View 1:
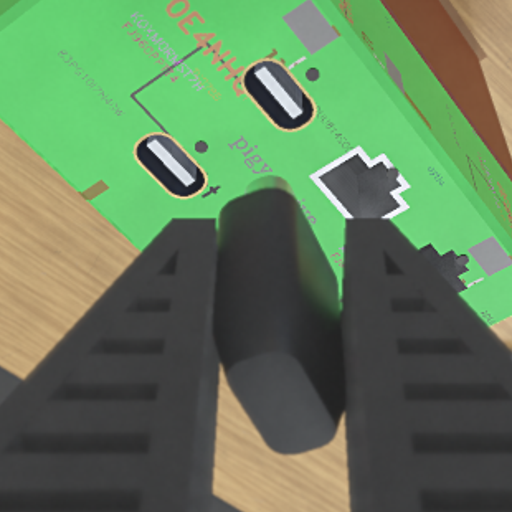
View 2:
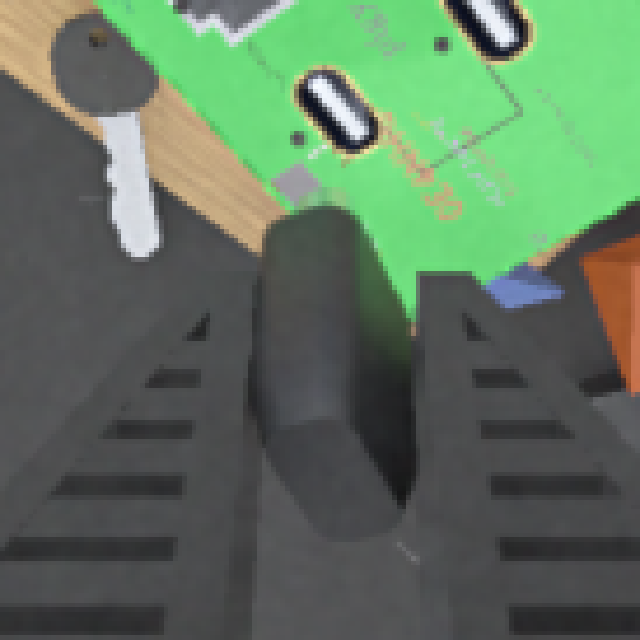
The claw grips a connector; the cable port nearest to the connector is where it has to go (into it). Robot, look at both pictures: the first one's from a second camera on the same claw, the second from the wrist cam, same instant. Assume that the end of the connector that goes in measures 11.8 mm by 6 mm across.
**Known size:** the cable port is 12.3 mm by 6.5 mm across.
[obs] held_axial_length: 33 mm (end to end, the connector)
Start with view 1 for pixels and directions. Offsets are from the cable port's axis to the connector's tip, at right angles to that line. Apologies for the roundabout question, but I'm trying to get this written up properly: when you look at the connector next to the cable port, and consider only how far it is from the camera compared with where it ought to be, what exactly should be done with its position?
Move it closer to the camera

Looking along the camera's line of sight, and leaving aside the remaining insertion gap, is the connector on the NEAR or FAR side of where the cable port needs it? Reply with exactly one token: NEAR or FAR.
FAR

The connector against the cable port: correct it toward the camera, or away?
toward the camera

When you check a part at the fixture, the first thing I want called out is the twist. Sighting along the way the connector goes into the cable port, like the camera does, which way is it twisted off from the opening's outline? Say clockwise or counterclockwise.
clockwise

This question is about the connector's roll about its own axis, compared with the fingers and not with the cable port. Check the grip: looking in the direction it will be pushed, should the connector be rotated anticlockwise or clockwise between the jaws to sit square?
It should be rotated clockwise between the jaws.

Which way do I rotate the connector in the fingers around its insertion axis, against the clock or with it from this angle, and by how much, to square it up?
With the clock, 23°
